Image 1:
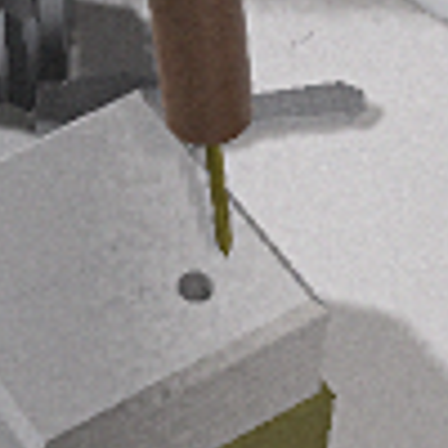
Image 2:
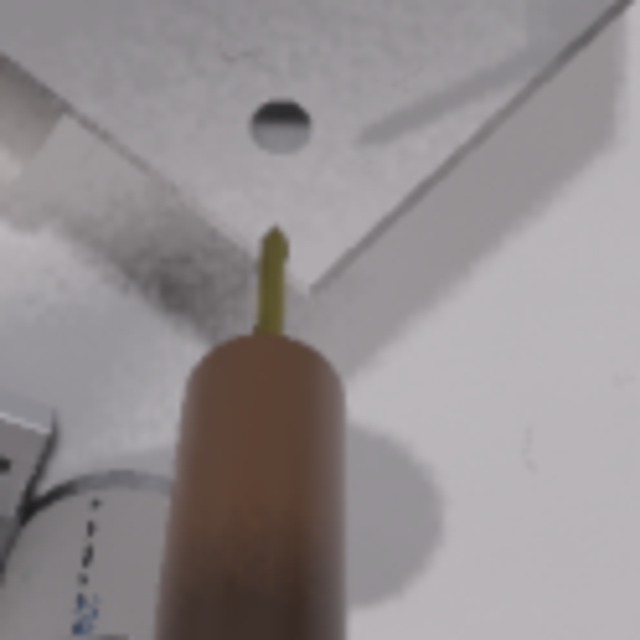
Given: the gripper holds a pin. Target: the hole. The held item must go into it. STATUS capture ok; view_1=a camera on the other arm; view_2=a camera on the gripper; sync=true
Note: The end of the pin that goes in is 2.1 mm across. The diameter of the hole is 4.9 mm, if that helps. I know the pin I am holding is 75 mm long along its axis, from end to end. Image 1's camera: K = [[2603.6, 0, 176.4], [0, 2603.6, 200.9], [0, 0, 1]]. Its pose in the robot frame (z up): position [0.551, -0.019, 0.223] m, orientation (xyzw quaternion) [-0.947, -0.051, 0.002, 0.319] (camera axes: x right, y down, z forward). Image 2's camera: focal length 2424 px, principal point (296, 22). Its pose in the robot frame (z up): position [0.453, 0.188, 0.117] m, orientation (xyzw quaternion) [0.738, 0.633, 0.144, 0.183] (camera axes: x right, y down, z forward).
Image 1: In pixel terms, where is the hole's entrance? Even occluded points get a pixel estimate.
(195, 286)

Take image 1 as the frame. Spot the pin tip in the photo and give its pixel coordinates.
(226, 256)

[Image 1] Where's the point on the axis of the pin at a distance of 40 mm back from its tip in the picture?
(200, 36)

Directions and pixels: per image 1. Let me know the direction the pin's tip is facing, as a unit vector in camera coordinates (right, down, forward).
[0.09, 0.63, 0.77]

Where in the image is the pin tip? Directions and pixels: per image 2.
(275, 225)

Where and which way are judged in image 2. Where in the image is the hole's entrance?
(281, 127)

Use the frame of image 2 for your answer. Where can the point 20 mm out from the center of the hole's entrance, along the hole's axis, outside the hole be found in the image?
(274, 270)

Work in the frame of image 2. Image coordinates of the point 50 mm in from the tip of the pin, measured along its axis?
(251, 613)

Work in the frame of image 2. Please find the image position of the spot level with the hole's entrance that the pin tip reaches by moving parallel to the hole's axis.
(278, 169)

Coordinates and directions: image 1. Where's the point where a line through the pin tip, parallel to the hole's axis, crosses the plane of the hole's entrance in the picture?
(223, 294)

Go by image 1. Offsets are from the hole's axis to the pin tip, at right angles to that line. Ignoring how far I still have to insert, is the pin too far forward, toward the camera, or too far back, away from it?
It's too far forward.

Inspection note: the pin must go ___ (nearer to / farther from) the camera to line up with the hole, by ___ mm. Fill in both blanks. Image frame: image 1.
Farther from, 0.9 mm

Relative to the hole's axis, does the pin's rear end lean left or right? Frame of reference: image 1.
left

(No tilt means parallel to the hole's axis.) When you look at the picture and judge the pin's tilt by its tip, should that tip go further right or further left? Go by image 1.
The tip should go further left.

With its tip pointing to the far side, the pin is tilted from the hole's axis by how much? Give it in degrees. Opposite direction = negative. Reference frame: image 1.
-1

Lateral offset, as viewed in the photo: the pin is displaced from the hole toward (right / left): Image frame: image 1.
Right

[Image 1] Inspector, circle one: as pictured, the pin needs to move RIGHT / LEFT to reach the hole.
Left
